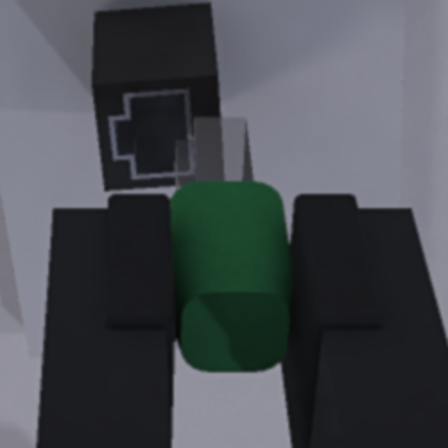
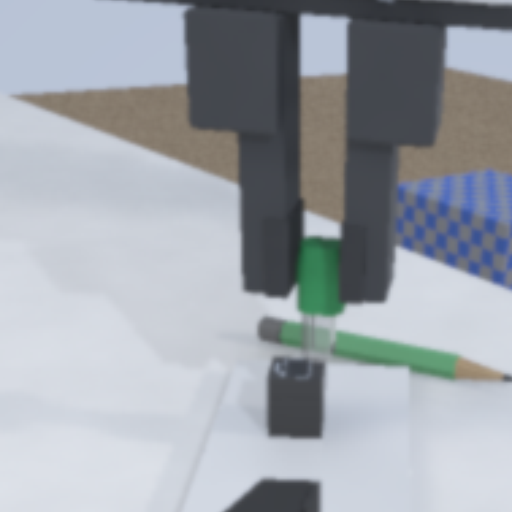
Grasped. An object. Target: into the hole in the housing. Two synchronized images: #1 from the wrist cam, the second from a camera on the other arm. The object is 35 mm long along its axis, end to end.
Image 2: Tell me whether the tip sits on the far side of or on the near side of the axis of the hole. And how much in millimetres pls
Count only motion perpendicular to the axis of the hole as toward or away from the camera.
1 mm to the near side
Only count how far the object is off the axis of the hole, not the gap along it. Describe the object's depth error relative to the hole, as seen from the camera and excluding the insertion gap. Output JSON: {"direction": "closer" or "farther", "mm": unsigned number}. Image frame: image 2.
{"direction": "closer", "mm": 1}
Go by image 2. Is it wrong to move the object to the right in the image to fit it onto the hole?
Yes
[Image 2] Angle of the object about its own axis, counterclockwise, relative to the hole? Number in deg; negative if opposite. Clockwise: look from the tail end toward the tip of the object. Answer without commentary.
-5.1
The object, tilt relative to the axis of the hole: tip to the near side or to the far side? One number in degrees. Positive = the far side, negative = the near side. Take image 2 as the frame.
0.0
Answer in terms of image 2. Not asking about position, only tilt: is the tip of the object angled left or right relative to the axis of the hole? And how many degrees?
0.0°
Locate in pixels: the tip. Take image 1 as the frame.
(218, 154)
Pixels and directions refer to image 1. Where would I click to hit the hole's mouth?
(159, 134)
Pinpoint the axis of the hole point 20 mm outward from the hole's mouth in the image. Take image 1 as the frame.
(163, 226)
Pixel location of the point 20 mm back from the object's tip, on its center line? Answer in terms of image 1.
(226, 250)
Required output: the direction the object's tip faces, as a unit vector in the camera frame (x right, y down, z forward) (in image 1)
[0.00, -0.59, 0.80]
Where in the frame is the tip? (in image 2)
(321, 355)
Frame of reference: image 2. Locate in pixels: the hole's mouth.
(297, 368)
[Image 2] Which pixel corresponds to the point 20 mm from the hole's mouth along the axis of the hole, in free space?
(296, 305)
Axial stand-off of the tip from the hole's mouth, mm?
5 mm
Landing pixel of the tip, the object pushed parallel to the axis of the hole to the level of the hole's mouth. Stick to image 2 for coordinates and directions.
(321, 370)
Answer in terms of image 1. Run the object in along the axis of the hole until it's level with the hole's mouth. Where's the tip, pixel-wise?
(216, 134)
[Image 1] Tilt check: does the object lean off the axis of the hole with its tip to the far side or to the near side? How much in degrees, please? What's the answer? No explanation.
0.0°
